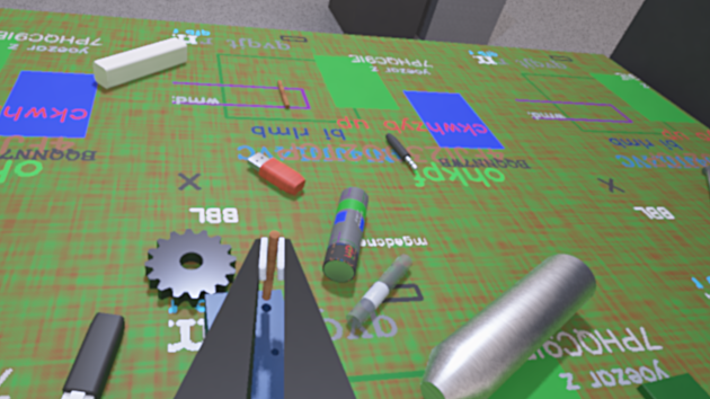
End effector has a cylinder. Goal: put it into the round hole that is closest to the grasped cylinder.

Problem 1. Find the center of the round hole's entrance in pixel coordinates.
(266, 307)

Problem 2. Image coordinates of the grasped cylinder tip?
(266, 296)

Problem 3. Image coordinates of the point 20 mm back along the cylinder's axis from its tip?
(270, 268)

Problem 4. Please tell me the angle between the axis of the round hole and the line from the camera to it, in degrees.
36

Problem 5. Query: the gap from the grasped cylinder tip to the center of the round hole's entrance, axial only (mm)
8

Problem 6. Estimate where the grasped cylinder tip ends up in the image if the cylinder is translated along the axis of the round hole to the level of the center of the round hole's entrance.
(264, 307)

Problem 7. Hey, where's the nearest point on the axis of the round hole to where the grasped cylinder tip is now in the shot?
(268, 297)

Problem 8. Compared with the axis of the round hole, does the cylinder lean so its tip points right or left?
Right

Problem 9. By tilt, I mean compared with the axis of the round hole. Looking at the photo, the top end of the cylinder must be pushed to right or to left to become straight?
right

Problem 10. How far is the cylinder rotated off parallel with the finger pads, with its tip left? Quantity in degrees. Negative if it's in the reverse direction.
6
